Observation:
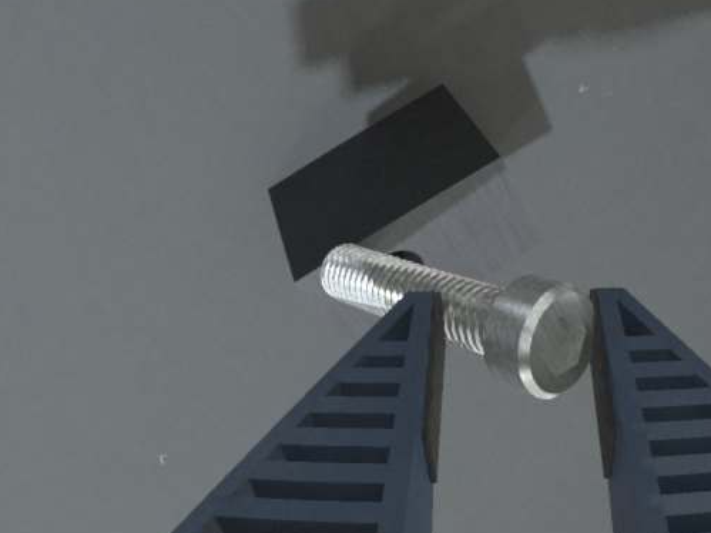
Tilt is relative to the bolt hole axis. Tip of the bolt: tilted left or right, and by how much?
Left by 28°
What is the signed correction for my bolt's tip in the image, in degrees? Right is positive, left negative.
28°
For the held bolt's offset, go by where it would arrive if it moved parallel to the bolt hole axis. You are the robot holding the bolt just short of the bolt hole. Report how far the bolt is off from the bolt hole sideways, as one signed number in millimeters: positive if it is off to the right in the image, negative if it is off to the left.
-11 mm
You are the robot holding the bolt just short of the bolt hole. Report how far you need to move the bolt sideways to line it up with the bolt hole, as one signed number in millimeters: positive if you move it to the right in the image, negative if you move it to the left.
+11 mm
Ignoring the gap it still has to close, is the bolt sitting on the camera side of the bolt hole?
Yes
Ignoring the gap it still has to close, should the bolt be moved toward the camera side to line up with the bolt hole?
No
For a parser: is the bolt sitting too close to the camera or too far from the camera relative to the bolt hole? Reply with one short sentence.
It is too close to the camera.
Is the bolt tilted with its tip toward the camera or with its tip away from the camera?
It's tilted 13° with its tip away from the camera.
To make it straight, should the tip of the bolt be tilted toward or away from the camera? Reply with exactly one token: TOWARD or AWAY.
TOWARD
